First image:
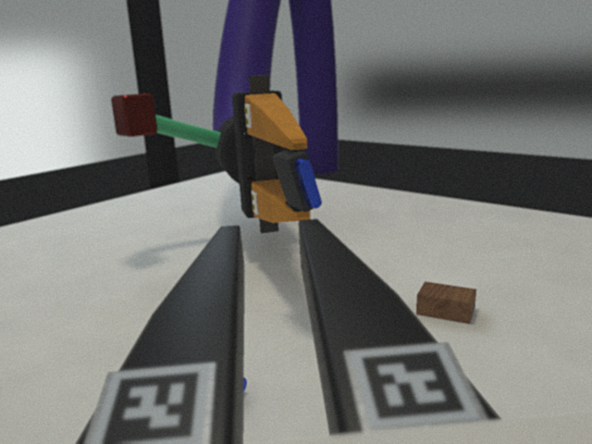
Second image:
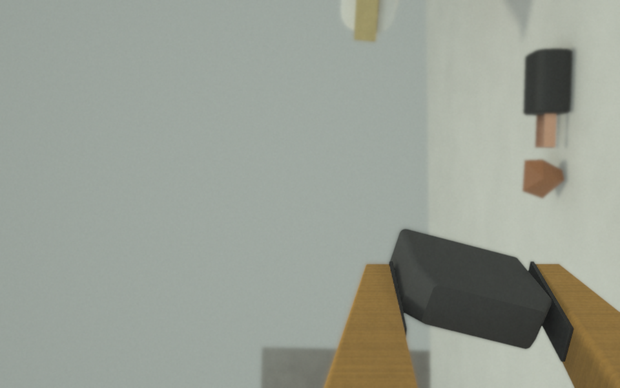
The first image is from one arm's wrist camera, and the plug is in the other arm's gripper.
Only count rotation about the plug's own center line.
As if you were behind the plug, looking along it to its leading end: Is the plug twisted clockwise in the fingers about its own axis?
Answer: yes

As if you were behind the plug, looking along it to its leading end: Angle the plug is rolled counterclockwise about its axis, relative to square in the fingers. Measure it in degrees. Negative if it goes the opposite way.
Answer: -15
